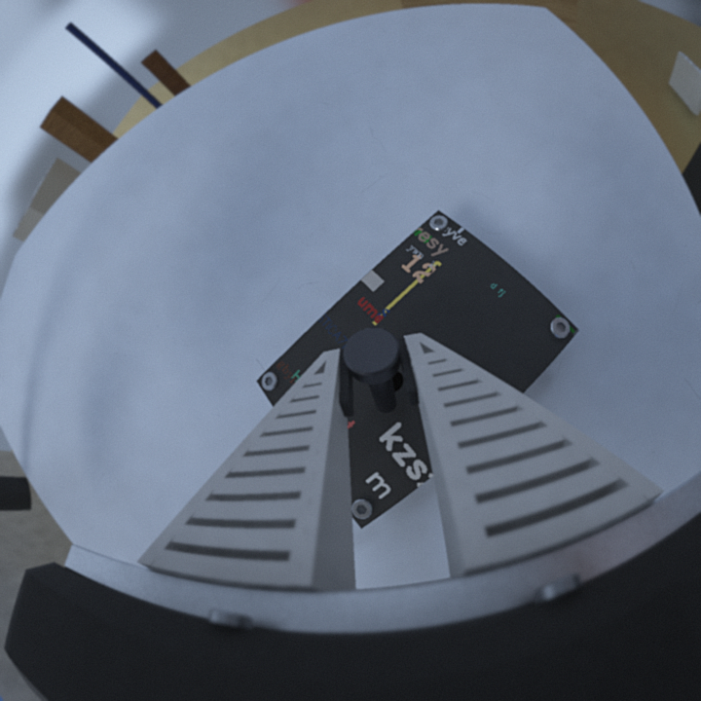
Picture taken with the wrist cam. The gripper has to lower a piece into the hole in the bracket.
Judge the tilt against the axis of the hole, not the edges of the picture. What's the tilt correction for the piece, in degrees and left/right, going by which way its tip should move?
6° right
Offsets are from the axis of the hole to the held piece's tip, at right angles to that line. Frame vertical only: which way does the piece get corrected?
Toward the top
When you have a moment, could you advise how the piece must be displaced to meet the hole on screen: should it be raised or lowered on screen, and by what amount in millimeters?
Raised, 7.6 mm
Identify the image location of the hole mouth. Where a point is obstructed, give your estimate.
(391, 380)
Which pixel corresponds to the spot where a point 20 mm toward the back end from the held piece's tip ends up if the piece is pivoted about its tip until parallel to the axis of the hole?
(369, 399)
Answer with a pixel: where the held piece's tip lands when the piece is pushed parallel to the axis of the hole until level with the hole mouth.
(388, 404)
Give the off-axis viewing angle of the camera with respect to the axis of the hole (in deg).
14
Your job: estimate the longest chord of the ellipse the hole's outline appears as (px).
24
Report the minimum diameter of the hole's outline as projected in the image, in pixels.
23
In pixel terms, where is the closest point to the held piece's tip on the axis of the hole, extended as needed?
(390, 379)
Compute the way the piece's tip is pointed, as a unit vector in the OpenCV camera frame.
[0.22, 0.53, 0.82]
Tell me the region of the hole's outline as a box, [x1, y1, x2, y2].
[379, 368, 403, 392]
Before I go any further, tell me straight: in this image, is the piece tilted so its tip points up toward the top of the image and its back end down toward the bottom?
No
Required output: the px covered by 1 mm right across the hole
3.0
